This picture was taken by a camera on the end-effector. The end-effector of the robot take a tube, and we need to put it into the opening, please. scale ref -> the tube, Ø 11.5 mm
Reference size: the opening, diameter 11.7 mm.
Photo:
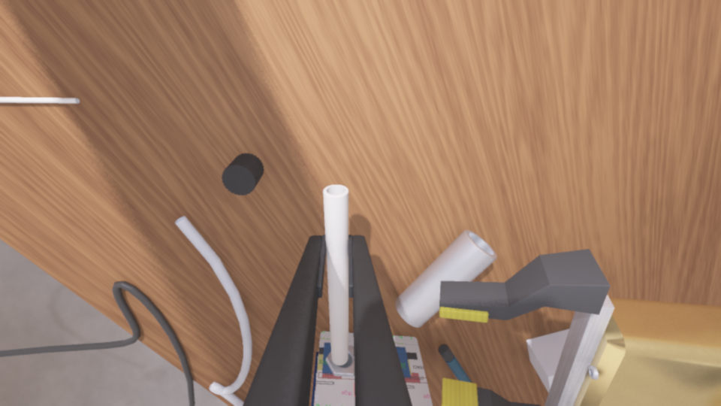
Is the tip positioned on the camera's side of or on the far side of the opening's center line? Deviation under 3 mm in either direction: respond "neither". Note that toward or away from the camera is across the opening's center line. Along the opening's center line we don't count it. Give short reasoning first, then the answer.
Tip at [339, 357], opening at [344, 358]
Gap along the axis ≈ 2.9 mm
Pushed straight in, it lands at [339, 359]
Its miss has a component of 2.0 px towards the camera
Scale that way ≈ 1.34 px/mm
Offset = 2.0 / 1.34 = 1.5 mm
=> neither
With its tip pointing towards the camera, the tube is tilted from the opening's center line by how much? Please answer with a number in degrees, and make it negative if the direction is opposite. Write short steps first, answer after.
Tip at [339, 357]
50 mm back along its center line: [338, 308]
If it were straight, that would be at [348, 306]
The difference has a component of 3.5 px towards the camera
At about 1.3 px/mm, that's 3.5 / 1.3 = 2.7 mm
Its back end leans asin(2.7 / 50) = 3° that way, so its tip points away from the camera
=> -3
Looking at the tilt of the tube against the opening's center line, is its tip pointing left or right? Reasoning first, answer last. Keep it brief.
Tip at [339, 357]
50 mm back along its center line: [338, 308]
If it were straight, that would be at [348, 306]
The difference has a component of 8.9 px left
At about 1.66 px/mm, that's 8.9 / 1.66 = 5.4 mm
Its back end leans asin(5.4 / 50) = 6° that way, so its tip points right
=> Right
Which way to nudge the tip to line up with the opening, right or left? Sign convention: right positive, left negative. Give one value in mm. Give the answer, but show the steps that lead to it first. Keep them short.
Tip at [339, 357], opening at [344, 358]
Gap along the axis ≈ 2.9 mm
Pushed straight in, it lands at [339, 359]
Its miss has a component of 4.4 px left
Scale that way ≈ 1.44 px/mm
Offset = 4.4 / 1.44 = 3.1 mm
=> 3.1
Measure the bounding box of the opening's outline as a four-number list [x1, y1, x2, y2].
[335, 350, 352, 366]
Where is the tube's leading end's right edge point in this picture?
[348, 358]
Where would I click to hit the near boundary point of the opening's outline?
[342, 366]
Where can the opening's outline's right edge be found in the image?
[352, 360]
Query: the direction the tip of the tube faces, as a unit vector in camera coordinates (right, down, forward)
[-0.01, 0.84, 0.54]
